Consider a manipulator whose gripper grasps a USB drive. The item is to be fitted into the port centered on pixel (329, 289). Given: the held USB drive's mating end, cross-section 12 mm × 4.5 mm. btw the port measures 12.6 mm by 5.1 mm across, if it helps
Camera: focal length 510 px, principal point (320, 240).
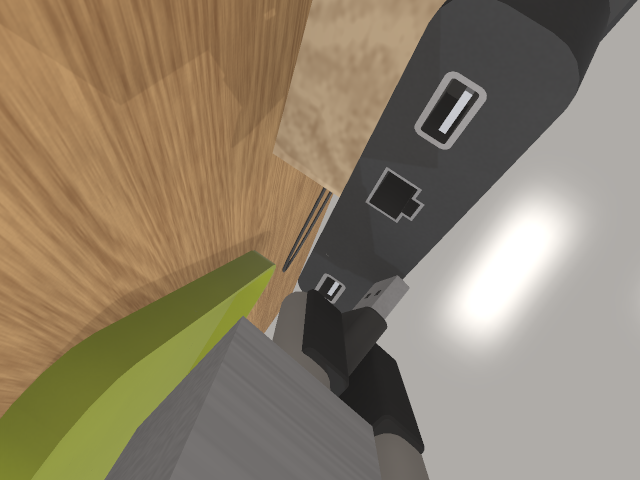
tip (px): (392, 285)
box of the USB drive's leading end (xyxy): [375, 274, 410, 294]
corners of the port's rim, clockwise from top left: (327, 275), (342, 285), (331, 301), (317, 292)
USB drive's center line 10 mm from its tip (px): (368, 313)

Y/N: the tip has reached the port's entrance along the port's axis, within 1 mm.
yes
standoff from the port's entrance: 1.0 mm
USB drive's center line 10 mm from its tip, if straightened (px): (374, 315)
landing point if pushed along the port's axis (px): (393, 282)

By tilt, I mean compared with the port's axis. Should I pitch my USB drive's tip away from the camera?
Yes.

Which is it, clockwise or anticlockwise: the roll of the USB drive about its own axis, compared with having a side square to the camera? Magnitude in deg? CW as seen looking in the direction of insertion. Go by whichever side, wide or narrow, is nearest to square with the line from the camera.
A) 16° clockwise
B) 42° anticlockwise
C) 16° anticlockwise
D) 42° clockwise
A

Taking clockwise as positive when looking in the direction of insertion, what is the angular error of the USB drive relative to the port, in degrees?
14°

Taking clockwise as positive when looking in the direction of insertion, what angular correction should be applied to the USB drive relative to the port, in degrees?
-14°

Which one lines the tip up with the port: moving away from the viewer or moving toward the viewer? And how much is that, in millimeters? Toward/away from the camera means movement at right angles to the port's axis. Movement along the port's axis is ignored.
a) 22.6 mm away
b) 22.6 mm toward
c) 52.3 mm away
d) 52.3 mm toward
a

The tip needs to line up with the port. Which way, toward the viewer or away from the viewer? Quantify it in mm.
22.6 mm away
